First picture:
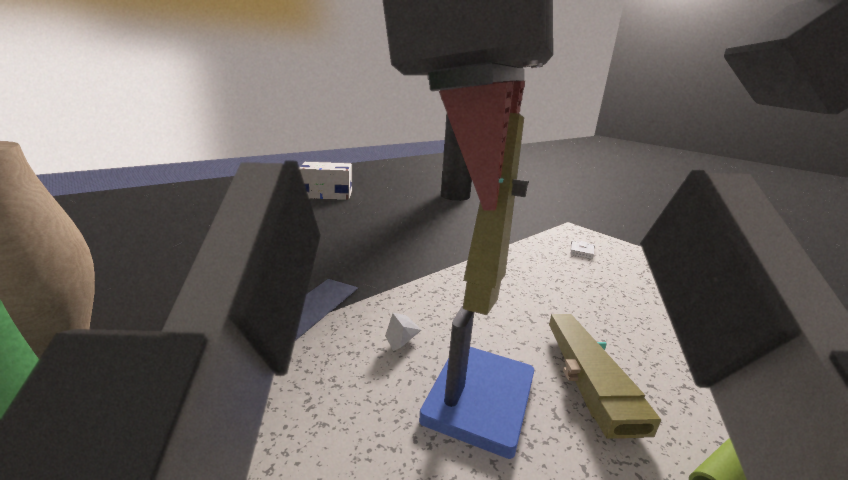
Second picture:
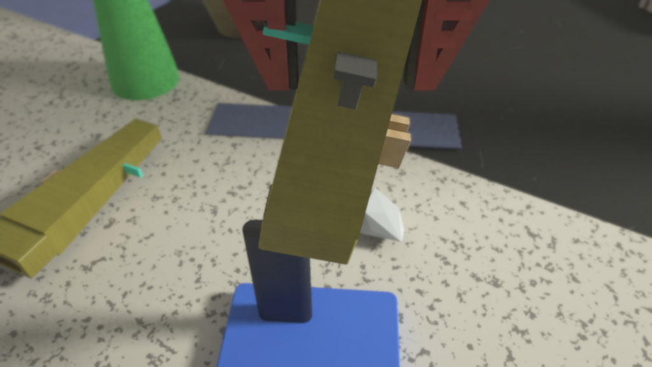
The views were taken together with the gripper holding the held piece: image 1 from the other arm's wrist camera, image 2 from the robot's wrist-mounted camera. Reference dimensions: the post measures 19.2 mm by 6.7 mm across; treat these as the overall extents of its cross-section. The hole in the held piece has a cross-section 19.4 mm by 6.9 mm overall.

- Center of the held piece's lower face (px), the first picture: (480, 304)
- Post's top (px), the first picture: (463, 315)
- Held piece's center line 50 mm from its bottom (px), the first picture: (497, 200)
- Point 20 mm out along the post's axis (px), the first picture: (468, 277)
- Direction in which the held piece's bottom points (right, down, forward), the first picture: [-0.12, 0.97, 0.23]
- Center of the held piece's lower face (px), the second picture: (305, 240)
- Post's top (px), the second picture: (275, 229)
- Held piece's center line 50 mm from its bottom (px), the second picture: (346, 87)
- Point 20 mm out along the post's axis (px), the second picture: (269, 179)
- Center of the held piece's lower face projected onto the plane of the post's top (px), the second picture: (306, 246)
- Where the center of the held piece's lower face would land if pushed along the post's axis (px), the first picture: (480, 308)

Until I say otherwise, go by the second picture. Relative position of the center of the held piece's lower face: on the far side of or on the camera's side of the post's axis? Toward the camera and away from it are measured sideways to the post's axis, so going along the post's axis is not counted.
Camera's side

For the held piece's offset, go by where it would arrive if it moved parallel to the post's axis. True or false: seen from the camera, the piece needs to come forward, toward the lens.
False

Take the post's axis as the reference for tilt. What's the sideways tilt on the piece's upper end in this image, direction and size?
Right, 11°

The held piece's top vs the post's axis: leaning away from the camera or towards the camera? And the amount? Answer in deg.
Towards, 2 deg

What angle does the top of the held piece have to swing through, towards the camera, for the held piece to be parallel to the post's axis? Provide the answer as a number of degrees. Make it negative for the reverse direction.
-2

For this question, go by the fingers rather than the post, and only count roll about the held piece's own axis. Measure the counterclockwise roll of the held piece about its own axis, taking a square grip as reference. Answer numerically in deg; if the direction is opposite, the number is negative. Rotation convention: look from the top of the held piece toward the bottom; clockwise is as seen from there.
-5

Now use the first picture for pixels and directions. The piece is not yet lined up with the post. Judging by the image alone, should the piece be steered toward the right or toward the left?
Toward the left

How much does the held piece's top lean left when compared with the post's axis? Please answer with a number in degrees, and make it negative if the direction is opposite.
-2

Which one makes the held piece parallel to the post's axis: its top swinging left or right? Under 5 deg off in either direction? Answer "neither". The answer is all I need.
neither
